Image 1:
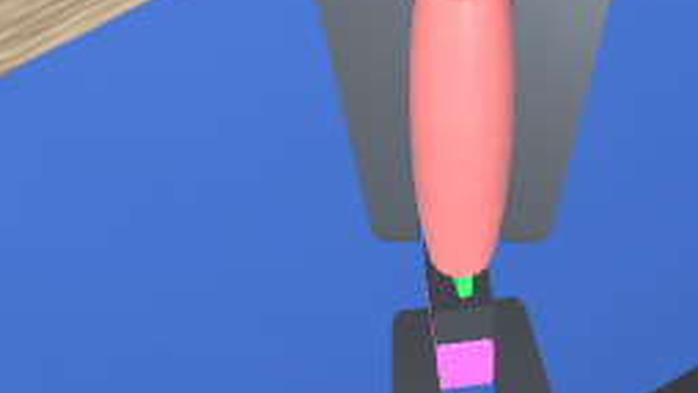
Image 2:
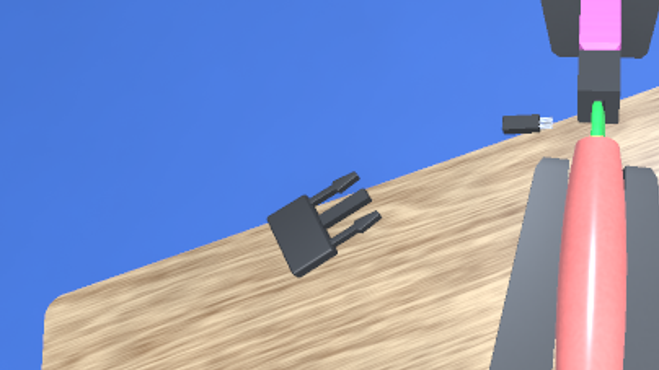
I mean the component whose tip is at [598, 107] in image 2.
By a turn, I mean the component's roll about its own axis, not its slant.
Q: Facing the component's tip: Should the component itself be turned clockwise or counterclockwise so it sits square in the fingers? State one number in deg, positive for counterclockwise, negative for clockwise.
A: 18.5
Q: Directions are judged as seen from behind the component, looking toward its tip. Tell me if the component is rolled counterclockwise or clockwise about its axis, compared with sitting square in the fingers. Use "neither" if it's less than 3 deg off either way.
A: Counterclockwise
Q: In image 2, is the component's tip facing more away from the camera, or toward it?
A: Away
